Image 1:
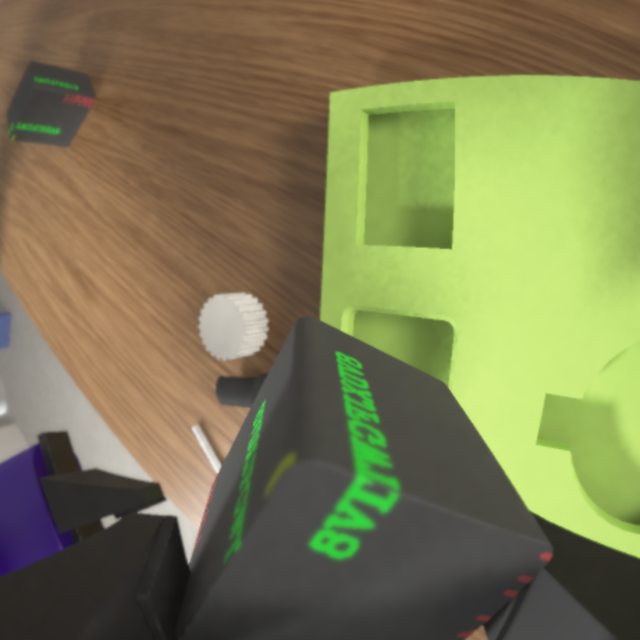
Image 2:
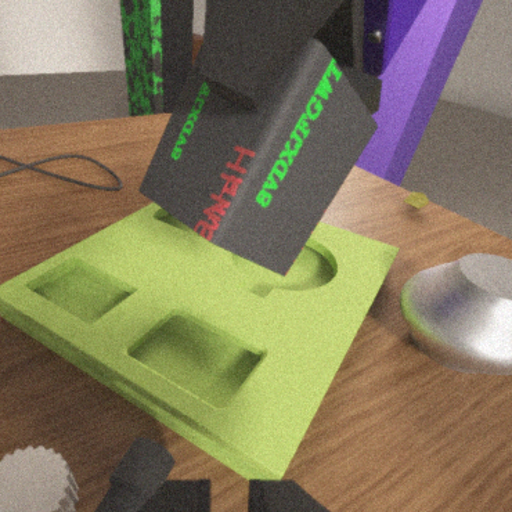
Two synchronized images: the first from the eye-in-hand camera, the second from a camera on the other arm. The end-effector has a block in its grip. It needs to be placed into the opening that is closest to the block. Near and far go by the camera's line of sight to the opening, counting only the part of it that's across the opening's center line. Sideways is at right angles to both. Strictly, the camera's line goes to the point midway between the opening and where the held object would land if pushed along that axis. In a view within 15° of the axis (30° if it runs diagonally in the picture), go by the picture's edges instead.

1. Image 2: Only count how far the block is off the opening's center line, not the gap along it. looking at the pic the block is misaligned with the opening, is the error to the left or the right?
to the right
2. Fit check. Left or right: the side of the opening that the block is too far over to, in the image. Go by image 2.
Right
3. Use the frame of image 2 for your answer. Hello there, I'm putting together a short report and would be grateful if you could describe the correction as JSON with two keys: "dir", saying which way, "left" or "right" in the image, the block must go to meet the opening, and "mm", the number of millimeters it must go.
{"dir": "left", "mm": 2.8}
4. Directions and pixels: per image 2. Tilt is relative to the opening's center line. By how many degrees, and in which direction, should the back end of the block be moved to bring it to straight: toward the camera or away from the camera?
25°, toward the camera
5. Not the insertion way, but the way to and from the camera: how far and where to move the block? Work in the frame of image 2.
6.7 mm closer to the camera
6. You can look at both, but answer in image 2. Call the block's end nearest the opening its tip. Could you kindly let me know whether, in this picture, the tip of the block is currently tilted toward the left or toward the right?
The tip is tilted toward the left.
